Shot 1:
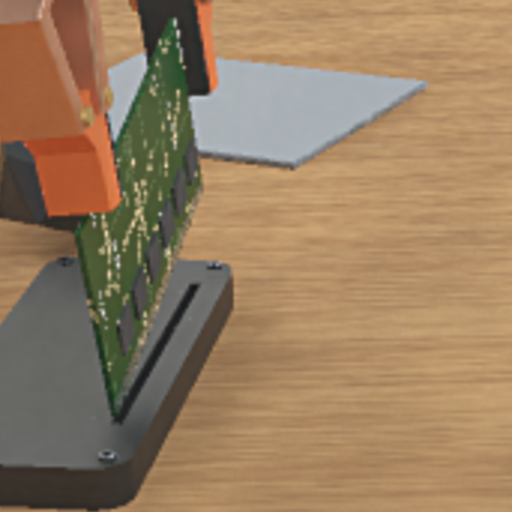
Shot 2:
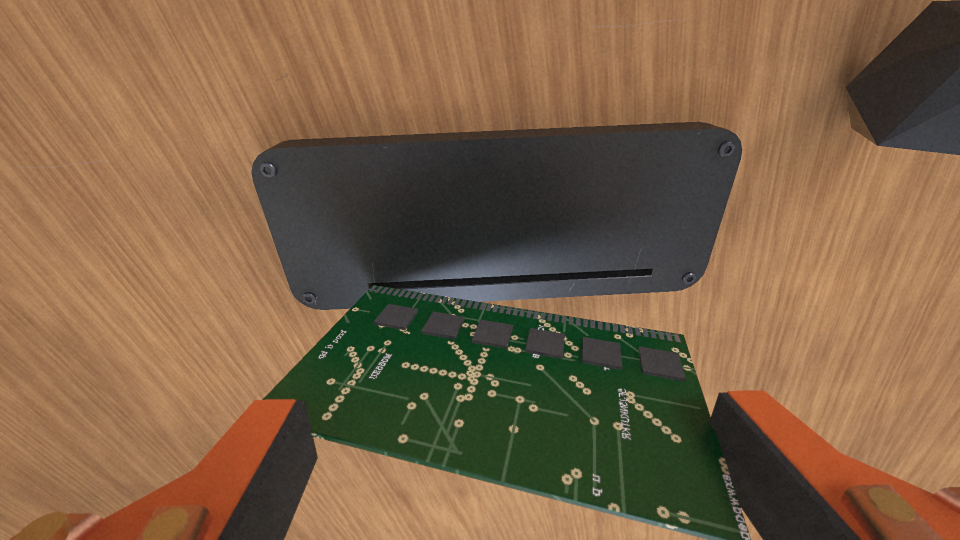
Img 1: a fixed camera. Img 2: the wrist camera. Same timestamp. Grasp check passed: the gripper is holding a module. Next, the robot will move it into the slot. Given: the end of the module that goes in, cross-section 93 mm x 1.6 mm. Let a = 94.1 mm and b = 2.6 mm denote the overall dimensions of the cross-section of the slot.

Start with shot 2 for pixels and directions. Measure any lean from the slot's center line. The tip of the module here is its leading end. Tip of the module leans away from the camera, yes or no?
Yes

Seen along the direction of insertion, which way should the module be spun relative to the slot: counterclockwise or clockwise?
It should be spun counterclockwise.

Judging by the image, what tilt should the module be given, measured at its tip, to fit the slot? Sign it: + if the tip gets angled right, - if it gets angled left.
-16°

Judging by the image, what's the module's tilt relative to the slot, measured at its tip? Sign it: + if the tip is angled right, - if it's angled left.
16°

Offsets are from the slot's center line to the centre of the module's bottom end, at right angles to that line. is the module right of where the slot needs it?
no

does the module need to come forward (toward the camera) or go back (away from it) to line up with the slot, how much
forward, 1 mm
